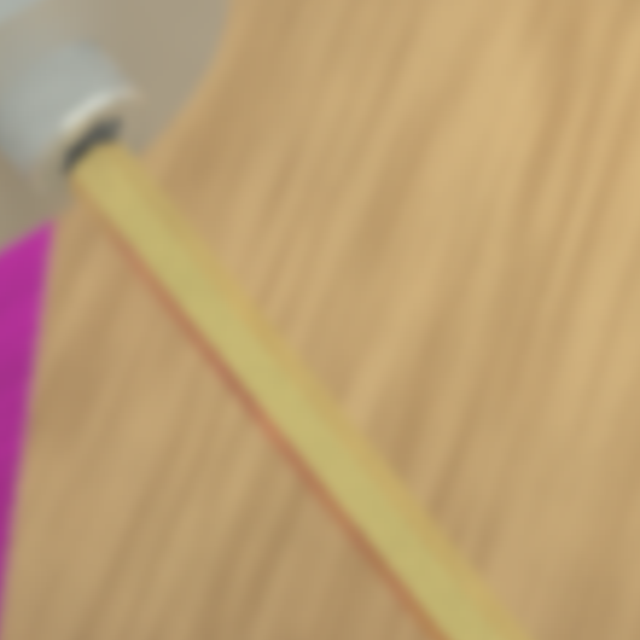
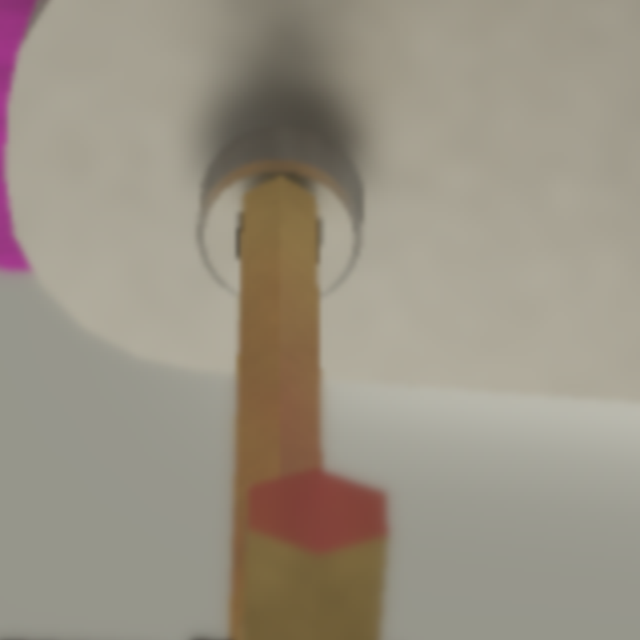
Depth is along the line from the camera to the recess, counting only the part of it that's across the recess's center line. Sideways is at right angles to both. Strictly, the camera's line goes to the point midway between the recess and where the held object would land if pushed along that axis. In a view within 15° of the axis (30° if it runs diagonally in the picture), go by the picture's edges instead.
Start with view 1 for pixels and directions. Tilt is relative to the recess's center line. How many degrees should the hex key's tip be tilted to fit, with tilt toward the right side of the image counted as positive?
-2°
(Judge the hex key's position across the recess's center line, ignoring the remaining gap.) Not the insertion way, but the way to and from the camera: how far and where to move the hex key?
1 mm closer to the camera
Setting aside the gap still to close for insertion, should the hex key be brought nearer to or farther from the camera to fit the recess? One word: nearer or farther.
nearer
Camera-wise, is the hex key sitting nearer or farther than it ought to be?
farther
